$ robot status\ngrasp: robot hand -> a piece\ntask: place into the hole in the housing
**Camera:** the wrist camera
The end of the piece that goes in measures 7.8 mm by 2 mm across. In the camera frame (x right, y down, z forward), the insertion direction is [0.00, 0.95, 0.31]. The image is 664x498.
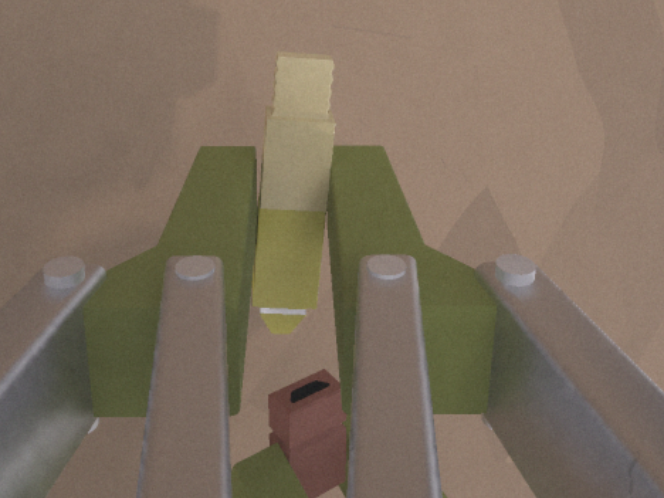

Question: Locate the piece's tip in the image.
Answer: x=280, y=332
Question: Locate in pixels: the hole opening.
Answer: x=307, y=390
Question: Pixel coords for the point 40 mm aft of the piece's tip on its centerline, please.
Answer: x=300, y=111
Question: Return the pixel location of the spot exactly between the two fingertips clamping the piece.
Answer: x=292, y=186
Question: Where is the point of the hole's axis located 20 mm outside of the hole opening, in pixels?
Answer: x=307, y=297
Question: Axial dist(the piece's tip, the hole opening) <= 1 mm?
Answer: No
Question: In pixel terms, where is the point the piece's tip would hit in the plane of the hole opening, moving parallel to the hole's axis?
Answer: x=281, y=413
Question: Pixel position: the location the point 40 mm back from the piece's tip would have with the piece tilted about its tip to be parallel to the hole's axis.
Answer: x=277, y=115
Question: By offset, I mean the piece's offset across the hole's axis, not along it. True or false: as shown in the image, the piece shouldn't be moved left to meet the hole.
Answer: True
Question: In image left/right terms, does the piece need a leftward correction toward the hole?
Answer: No
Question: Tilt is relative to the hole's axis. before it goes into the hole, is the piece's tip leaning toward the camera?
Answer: yes
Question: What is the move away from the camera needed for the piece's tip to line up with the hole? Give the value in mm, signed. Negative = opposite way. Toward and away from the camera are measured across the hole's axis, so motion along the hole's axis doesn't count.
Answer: 6.0
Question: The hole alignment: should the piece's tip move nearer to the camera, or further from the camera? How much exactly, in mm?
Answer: Further, 6.0 mm
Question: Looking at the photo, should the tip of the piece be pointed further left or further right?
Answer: It should be pointed further right.
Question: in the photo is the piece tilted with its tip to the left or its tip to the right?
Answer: left
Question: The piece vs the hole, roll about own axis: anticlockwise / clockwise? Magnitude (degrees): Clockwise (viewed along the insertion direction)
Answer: Clockwise, 31°
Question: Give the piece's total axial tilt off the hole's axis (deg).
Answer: 6°
